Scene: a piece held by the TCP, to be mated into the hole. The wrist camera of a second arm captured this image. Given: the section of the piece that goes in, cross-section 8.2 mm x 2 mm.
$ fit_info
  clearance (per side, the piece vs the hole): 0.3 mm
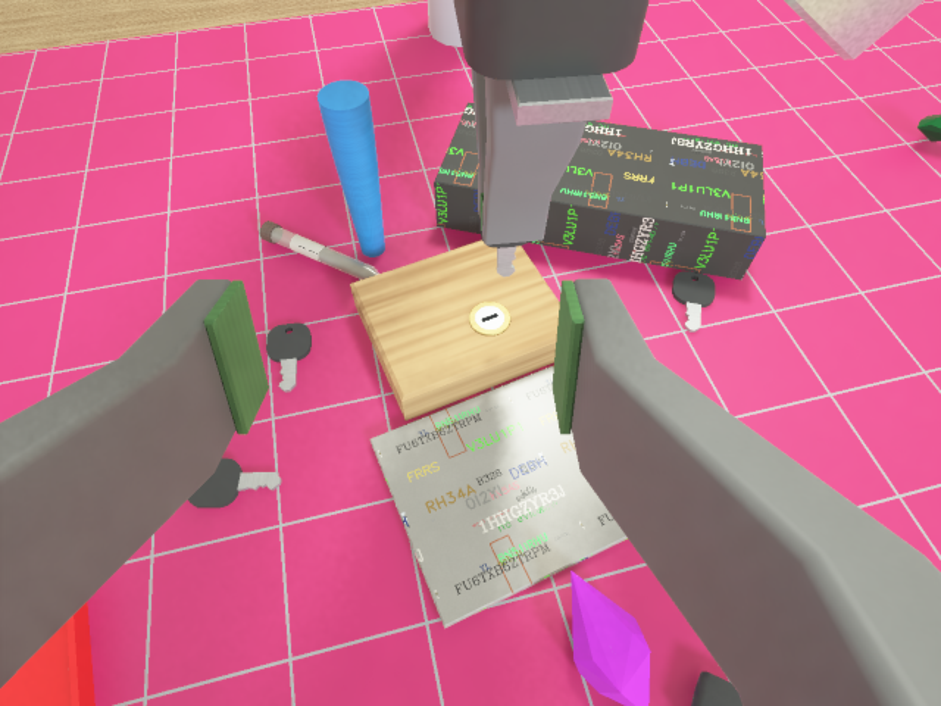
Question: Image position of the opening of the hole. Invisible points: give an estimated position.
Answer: (489, 317)

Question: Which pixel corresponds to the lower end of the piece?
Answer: (505, 275)

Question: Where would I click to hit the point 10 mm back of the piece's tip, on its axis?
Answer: (506, 258)

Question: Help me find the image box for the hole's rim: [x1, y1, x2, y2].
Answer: [480, 312, 499, 322]

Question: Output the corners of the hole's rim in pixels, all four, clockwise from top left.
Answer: (480, 318), (496, 312), (499, 316), (482, 322)

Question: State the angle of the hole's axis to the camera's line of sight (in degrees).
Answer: 37

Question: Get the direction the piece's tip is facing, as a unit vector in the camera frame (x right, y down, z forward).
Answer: [0.02, 0.57, 0.82]

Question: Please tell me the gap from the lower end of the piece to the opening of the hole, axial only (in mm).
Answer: 35.6

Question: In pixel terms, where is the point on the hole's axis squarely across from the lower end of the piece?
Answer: (491, 268)

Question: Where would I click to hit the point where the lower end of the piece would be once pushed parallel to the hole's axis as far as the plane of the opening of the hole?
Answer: (502, 323)

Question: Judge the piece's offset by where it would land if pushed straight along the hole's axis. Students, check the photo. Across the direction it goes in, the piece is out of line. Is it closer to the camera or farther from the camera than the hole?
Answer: Closer

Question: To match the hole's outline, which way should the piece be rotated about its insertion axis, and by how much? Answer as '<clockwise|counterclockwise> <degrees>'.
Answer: counterclockwise 18

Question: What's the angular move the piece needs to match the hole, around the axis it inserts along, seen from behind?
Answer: 18 degrees counterclockwise
